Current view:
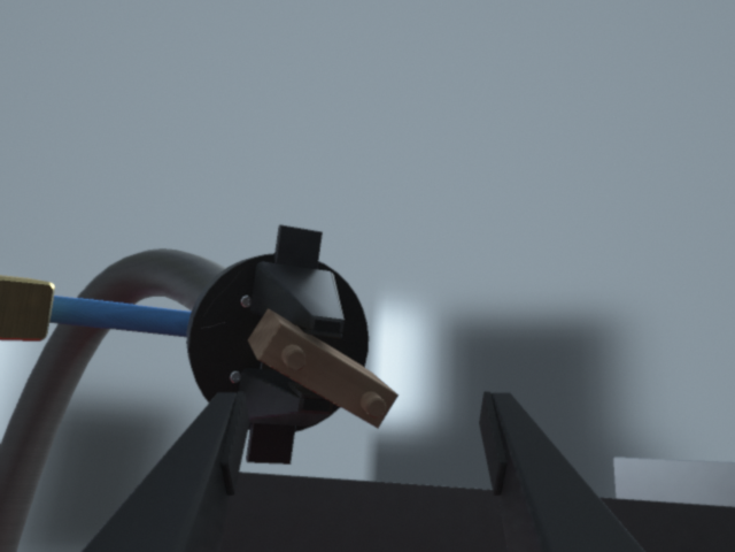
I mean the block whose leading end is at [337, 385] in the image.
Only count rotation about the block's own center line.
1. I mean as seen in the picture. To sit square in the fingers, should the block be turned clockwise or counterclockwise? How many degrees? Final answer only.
Counterclockwise, 24.2°
